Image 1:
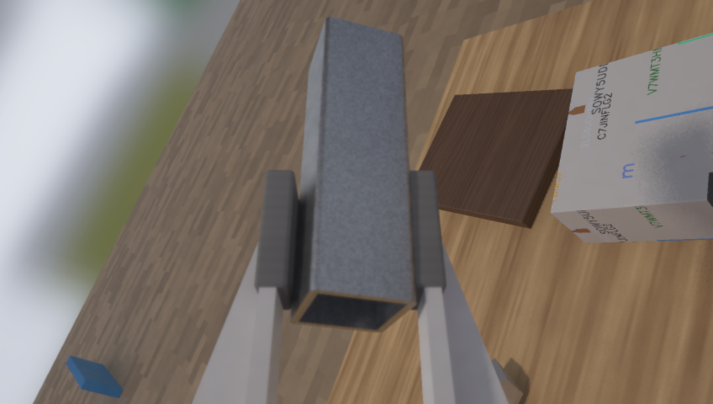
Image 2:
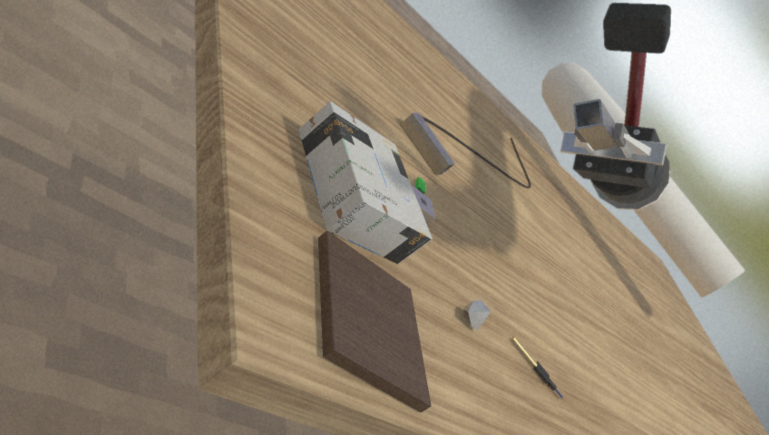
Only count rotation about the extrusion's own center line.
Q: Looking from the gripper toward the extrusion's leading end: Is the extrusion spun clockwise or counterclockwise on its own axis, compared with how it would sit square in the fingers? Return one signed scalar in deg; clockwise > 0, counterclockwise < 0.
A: 17
